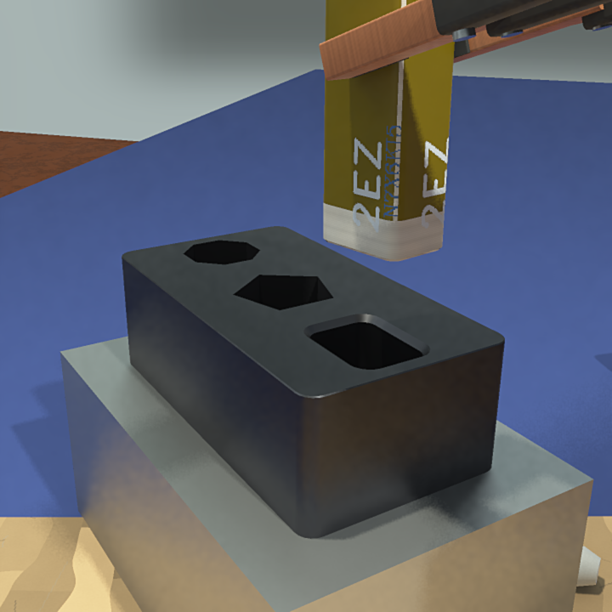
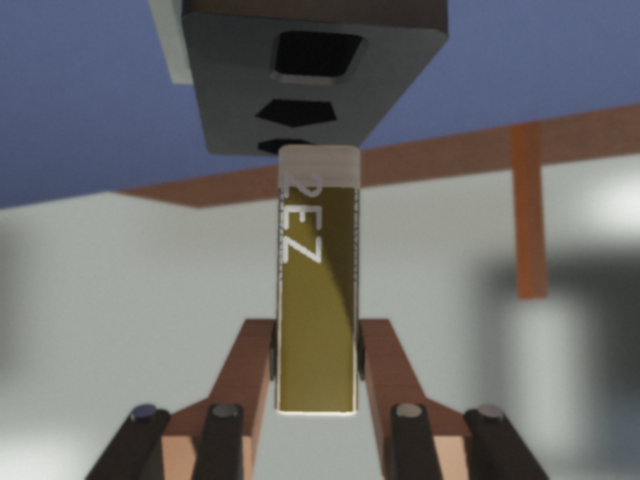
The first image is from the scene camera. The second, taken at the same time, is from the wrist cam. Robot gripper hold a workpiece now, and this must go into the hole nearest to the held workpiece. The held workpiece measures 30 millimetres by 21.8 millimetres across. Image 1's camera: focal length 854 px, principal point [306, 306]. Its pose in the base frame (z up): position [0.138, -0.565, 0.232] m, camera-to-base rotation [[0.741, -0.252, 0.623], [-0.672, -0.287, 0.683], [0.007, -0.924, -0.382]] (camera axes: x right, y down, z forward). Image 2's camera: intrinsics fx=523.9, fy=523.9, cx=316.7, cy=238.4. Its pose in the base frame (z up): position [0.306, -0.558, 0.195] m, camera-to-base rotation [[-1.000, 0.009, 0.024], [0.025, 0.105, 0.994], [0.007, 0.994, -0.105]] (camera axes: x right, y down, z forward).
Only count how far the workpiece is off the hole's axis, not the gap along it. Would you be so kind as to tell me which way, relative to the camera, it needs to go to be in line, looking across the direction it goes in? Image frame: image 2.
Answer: Away from the camera
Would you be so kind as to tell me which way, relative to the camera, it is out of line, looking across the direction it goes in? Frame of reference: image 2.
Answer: Toward the camera
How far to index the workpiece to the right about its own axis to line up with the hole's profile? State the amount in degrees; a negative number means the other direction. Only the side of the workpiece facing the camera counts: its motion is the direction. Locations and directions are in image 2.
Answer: 8.8
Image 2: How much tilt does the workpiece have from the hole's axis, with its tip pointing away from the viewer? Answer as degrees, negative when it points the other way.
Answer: -1.7
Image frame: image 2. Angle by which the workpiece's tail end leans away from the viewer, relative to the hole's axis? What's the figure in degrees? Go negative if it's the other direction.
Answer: 1.7
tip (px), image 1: [381, 244]
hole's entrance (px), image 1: [365, 339]
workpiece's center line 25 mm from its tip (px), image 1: [384, 156]
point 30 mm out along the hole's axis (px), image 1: [369, 245]
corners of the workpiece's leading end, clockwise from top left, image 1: [321, 240], [371, 228], [443, 248], [393, 262]
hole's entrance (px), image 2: [315, 61]
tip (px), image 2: [319, 157]
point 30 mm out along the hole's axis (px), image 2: [316, 156]
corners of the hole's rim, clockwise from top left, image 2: [281, 32], [366, 38], [343, 83], [273, 79]
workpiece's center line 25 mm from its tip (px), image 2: [318, 243]
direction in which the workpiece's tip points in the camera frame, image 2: [0.01, -1.00, 0.07]
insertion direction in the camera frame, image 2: [-0.01, -0.99, 0.10]
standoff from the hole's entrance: 32 mm
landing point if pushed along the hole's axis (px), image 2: [318, 52]
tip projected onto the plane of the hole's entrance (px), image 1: [377, 347]
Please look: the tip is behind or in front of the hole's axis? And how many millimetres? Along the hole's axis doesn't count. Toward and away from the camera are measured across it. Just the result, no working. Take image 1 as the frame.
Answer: in front, 5 mm
